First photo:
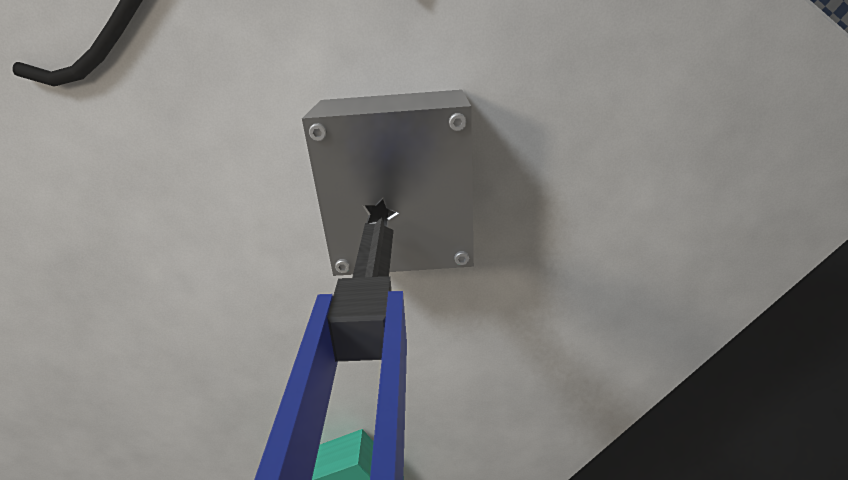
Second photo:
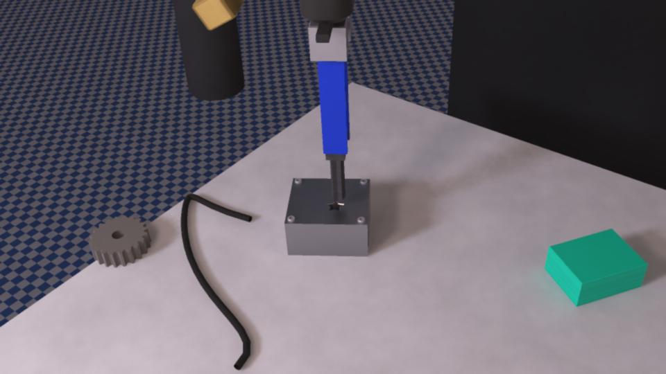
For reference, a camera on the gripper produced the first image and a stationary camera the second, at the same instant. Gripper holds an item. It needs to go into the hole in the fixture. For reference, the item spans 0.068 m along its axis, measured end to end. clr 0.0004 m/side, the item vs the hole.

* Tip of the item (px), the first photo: [378, 230]
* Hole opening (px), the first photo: [379, 214]
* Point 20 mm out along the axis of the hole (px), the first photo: [375, 235]
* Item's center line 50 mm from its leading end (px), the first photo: [366, 301]
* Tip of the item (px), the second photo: [338, 198]
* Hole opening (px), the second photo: [335, 205]
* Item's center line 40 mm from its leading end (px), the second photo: [336, 162]
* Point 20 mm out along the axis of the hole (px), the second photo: [334, 188]
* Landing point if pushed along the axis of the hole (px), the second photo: [338, 206]
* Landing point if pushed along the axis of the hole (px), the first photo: [379, 221]
